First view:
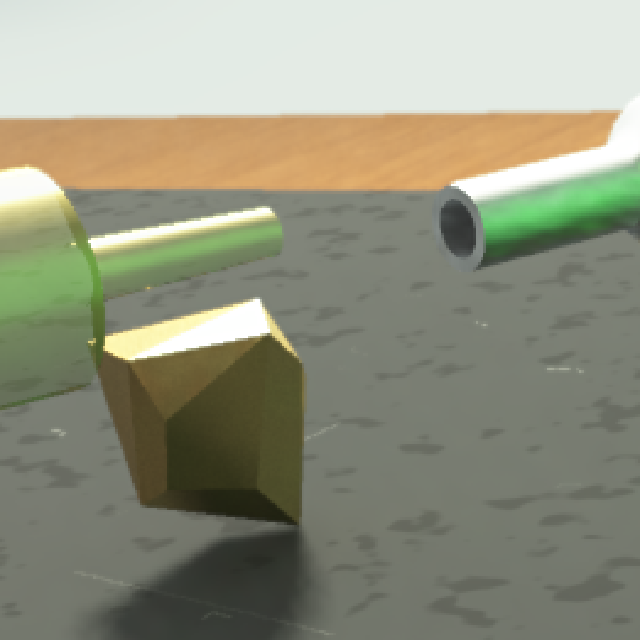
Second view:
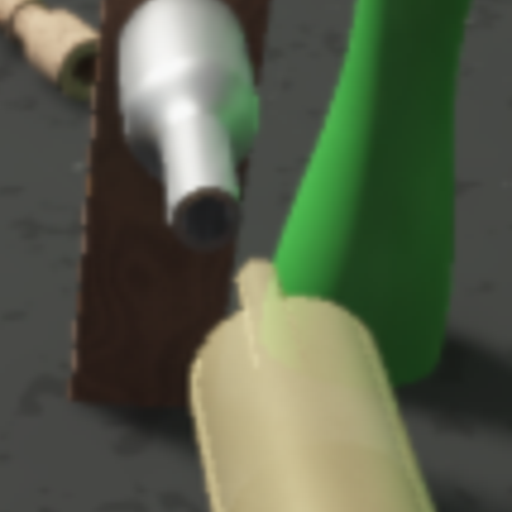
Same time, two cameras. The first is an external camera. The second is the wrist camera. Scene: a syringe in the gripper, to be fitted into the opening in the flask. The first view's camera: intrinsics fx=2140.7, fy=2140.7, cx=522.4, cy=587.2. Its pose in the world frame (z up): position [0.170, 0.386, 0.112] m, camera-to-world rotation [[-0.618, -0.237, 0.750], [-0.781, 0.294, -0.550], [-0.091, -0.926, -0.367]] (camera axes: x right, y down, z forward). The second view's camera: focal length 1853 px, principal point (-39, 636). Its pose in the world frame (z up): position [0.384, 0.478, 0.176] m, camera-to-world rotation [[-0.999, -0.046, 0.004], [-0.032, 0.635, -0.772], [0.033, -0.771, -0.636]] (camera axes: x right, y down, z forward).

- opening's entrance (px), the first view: (457, 229)
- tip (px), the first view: (269, 232)
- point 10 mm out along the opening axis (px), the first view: (381, 248)
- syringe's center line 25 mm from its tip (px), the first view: (42, 282)
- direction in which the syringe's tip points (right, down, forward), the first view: [0.76, -0.28, 0.58]
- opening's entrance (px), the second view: (206, 219)
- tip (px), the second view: (257, 277)
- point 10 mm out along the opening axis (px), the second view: (212, 255)
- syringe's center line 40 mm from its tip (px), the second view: (306, 459)
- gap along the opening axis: 25.2 mm
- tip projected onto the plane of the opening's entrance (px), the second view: (239, 183)
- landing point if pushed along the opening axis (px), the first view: (473, 183)
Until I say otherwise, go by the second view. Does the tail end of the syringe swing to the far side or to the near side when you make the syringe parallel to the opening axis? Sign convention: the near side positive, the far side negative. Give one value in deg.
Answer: -0.8
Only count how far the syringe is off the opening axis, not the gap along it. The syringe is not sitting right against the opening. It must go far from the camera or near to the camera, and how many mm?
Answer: Far from the camera, by 4.1 mm.
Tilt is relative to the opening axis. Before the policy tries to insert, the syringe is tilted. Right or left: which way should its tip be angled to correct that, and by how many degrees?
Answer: Right, 2.1 degrees
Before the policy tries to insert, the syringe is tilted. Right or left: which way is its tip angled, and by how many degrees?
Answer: Left, 2.1 degrees
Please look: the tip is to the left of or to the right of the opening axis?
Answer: right
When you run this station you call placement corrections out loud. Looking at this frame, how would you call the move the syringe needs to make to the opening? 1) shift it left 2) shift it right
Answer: 1
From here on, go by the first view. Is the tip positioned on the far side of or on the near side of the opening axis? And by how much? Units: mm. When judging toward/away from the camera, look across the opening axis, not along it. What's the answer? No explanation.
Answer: near side, 4.8 mm
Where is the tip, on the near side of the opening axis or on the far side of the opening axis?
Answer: near side
